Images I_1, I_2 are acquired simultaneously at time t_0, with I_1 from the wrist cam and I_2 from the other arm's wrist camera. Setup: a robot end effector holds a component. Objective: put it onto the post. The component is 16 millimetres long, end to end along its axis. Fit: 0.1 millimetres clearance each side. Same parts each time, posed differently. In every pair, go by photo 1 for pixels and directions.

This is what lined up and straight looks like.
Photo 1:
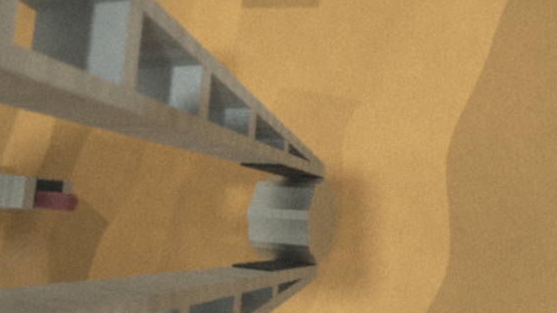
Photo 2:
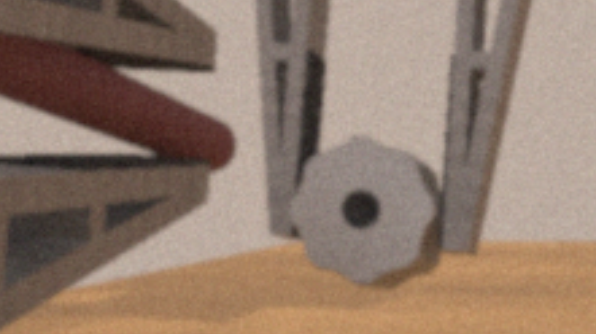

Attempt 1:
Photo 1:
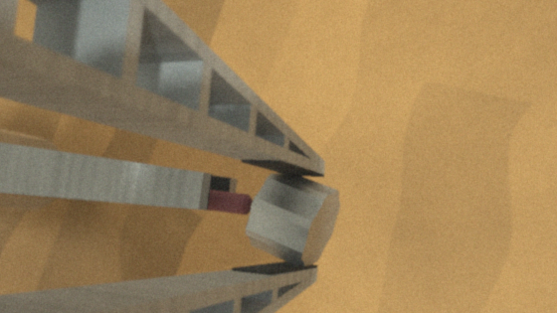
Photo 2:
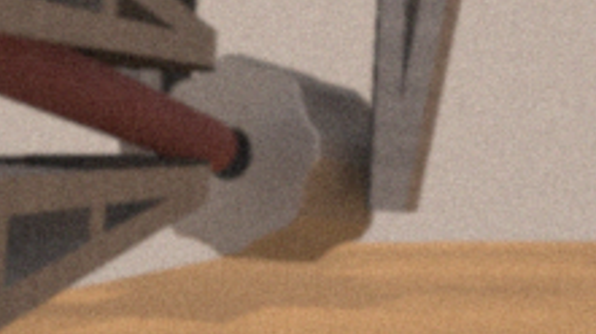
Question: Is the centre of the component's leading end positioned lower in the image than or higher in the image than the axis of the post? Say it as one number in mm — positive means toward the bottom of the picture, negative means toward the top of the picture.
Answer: 0
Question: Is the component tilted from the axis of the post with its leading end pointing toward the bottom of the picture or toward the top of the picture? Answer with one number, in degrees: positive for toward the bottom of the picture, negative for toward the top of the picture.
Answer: -14
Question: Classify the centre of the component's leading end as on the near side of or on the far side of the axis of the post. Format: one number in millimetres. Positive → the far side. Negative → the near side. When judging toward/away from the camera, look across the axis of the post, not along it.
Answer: 0
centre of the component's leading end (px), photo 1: [267, 207]
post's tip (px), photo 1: [249, 204]

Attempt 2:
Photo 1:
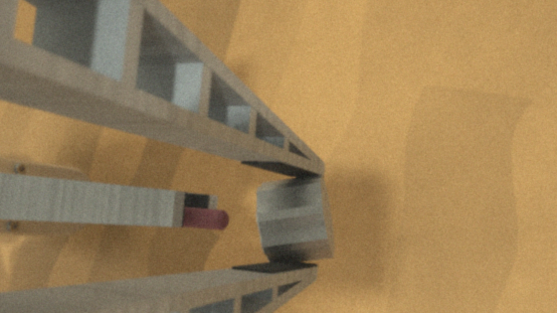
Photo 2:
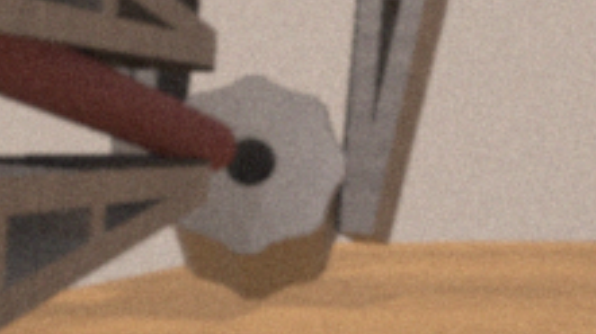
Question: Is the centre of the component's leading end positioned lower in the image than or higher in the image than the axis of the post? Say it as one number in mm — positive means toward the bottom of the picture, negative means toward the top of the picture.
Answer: 0
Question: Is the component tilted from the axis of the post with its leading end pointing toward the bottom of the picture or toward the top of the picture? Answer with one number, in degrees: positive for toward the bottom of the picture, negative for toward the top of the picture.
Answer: 12
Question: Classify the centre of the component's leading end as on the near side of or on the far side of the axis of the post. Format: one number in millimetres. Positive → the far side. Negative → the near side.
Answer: 0
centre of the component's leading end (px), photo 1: [266, 223]
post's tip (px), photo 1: [225, 220]

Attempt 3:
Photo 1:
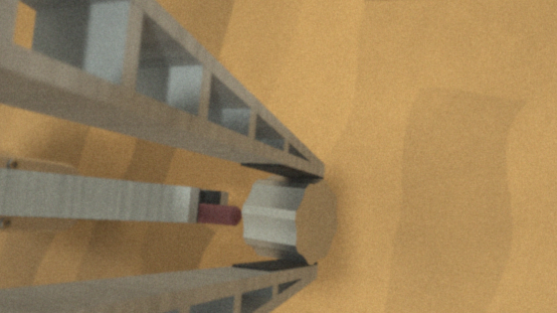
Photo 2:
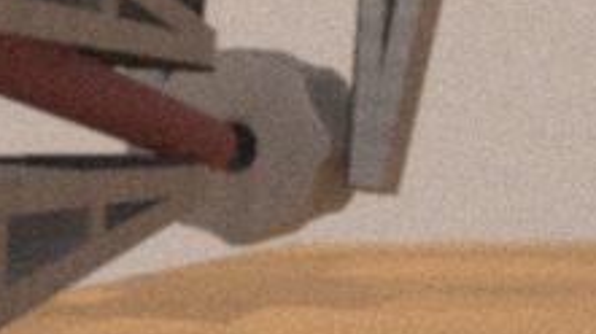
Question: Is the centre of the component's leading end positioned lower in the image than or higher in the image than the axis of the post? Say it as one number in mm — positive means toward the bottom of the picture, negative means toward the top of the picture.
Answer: -1
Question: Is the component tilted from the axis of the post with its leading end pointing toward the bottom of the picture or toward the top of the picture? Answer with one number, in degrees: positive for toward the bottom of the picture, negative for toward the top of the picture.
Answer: -3
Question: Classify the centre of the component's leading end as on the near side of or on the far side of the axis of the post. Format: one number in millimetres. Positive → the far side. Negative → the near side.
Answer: -1
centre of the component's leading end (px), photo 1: [266, 215]
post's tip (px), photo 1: [238, 216]

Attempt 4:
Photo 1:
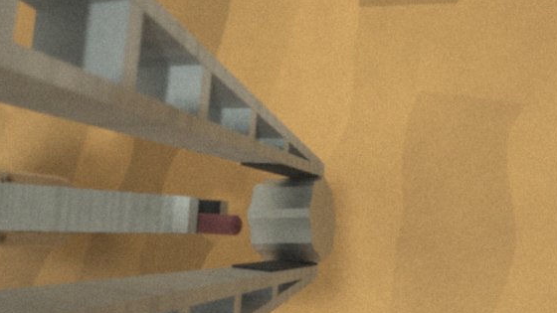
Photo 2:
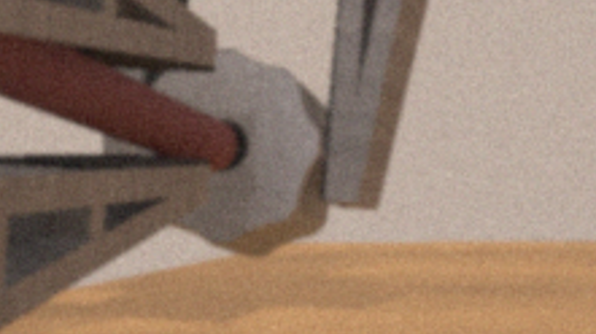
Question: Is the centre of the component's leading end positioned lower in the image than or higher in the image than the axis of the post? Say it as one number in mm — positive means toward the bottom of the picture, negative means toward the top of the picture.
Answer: -2
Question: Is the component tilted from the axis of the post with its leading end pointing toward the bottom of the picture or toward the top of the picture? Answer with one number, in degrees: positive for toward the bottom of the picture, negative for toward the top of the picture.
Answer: 4
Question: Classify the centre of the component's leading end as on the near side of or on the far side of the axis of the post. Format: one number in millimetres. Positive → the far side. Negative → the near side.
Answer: -1
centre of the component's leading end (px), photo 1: [265, 219]
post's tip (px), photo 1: [239, 225]
